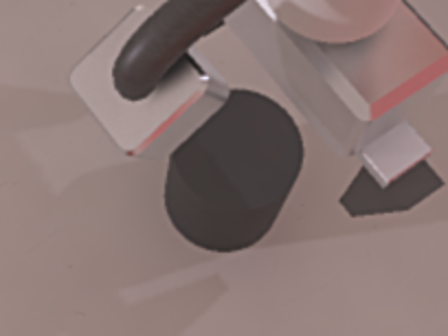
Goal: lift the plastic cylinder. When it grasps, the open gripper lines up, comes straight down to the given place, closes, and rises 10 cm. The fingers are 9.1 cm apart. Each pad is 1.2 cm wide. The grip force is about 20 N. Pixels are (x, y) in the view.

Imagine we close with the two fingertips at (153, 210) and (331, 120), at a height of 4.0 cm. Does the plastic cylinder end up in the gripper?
Yes.
